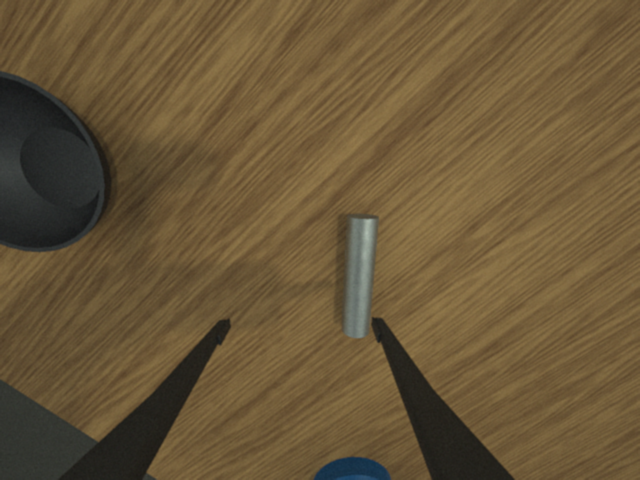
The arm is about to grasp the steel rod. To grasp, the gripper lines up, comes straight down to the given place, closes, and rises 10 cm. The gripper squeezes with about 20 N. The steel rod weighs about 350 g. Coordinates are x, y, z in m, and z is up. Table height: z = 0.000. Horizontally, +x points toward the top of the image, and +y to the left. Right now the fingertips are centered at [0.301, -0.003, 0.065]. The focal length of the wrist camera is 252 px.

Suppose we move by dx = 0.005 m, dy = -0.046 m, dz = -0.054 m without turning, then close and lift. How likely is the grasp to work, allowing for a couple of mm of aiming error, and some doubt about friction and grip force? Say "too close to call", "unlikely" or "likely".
likely
